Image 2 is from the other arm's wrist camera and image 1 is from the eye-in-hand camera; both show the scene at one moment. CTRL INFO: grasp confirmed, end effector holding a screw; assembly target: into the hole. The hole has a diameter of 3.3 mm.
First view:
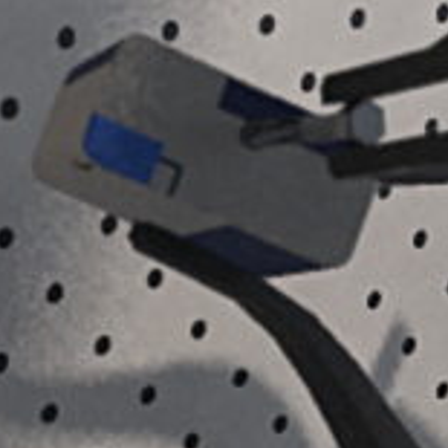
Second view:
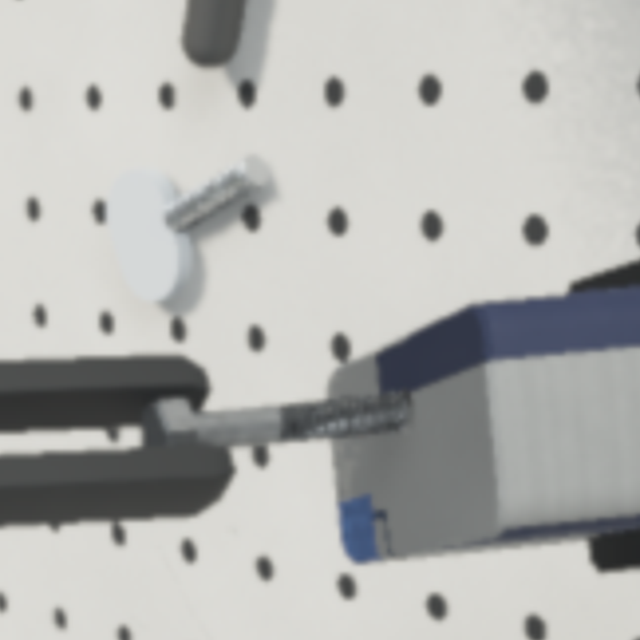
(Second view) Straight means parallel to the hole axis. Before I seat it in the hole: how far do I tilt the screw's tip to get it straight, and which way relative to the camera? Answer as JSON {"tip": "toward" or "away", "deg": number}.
{"tip": "toward", "deg": 10}
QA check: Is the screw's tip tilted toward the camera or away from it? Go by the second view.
The tip is tilted 10° away from the camera.
